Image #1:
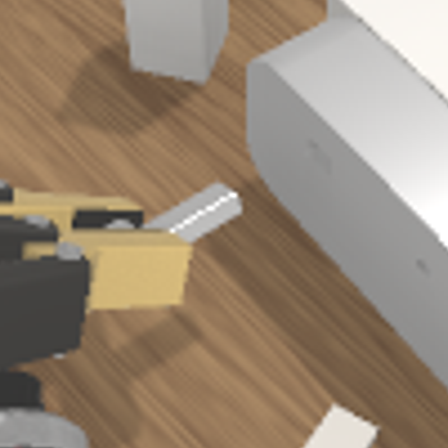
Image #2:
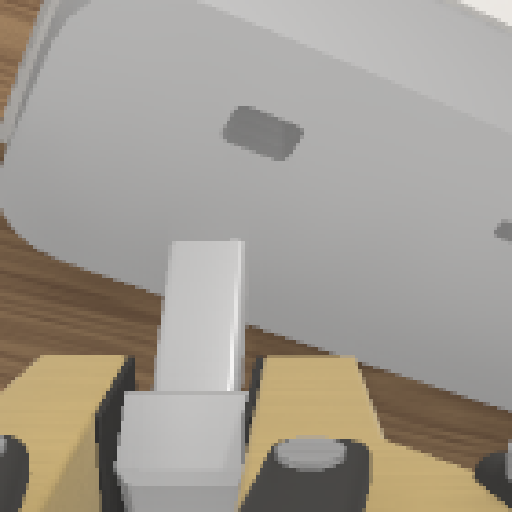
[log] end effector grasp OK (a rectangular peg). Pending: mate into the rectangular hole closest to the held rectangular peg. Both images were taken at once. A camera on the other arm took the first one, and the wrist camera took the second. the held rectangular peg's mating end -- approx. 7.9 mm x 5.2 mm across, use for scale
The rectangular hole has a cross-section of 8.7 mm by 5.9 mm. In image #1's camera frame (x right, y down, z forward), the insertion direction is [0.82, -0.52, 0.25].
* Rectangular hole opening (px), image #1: (319, 157)
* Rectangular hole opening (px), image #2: (262, 133)
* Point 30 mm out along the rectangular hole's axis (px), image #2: (249, 328)
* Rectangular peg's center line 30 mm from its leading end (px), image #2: (188, 501)
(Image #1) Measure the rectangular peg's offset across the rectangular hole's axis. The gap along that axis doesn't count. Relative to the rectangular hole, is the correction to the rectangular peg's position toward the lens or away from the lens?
Toward the lens
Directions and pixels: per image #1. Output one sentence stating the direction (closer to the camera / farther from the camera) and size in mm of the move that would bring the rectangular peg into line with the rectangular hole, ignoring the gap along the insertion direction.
Move it 3.9 mm closer to the camera.
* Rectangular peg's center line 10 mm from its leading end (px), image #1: (191, 219)
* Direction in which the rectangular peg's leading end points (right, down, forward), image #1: [0.82, -0.52, 0.25]
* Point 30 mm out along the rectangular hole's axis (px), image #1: (201, 226)
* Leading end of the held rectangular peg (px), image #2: (210, 256)
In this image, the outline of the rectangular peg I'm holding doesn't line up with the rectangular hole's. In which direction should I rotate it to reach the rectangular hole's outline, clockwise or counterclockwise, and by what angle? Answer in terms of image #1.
Clockwise, 27.7°.
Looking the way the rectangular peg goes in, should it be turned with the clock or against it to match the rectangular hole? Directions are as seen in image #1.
With it
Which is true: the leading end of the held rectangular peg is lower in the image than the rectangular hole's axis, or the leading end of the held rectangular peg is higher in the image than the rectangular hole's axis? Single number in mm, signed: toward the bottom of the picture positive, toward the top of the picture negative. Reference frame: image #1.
-2.4
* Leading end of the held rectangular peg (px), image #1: (230, 196)
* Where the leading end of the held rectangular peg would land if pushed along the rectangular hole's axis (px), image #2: (223, 134)
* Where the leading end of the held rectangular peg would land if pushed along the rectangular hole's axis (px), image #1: (307, 151)
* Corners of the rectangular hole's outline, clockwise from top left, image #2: (238, 102), (307, 129), (284, 163), (217, 138)
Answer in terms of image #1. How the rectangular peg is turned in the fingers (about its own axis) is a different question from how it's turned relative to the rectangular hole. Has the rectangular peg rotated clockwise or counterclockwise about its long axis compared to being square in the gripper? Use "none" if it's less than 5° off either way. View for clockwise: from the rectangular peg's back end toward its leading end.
none
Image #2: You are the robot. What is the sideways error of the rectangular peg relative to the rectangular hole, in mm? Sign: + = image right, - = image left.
-4.5 mm
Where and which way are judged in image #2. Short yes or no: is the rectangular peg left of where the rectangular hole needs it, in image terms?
Yes
